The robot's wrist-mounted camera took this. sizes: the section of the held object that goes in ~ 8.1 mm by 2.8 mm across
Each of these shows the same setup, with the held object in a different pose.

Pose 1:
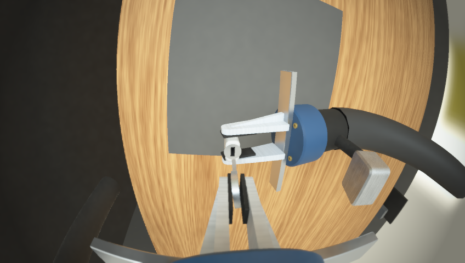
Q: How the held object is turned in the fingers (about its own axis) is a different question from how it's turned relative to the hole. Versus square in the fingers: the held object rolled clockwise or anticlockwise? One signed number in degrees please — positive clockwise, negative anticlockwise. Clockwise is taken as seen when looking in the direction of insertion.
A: -9
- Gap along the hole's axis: 11.4 mm

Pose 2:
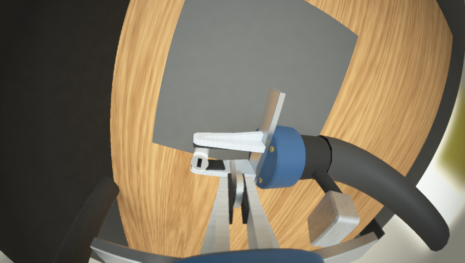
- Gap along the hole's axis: 3.0 mm

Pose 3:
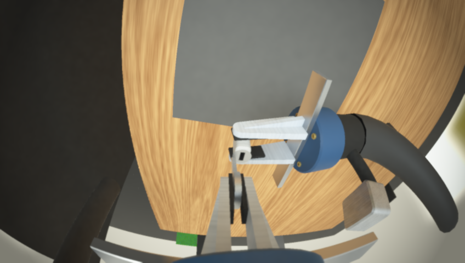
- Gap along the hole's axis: 0.4 mm

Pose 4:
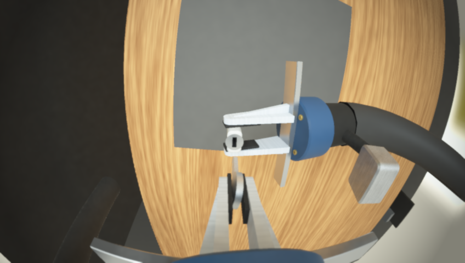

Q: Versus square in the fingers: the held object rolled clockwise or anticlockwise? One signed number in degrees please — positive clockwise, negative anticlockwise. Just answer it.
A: 10
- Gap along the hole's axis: 10.5 mm

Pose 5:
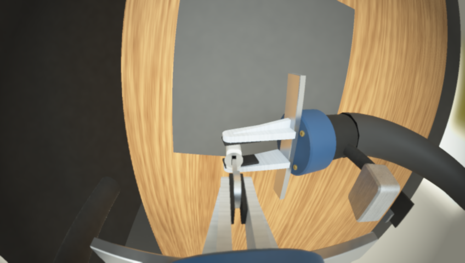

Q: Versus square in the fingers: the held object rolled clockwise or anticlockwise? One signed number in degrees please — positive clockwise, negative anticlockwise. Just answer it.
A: 0
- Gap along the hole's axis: 1.3 mm

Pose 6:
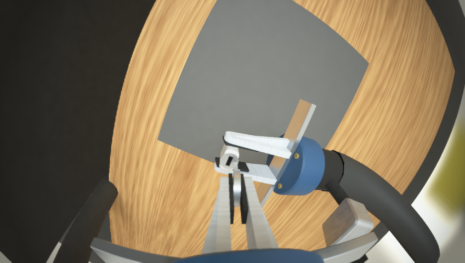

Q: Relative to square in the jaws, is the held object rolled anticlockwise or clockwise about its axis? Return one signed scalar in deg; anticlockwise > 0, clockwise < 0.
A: 0
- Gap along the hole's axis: 2.8 mm

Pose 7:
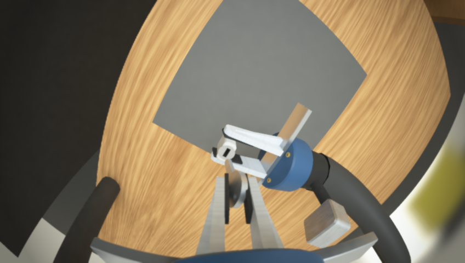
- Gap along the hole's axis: 15.1 mm

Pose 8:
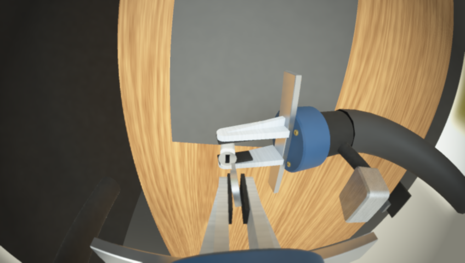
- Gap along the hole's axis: 6.0 mm
